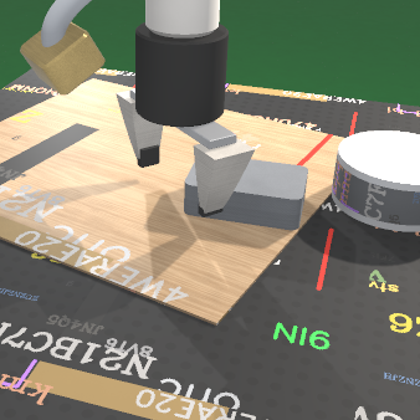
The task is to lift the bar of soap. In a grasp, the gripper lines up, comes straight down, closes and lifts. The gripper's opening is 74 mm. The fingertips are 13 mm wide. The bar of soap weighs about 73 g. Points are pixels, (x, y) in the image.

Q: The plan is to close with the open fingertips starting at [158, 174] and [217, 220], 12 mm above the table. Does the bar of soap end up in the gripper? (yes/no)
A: no
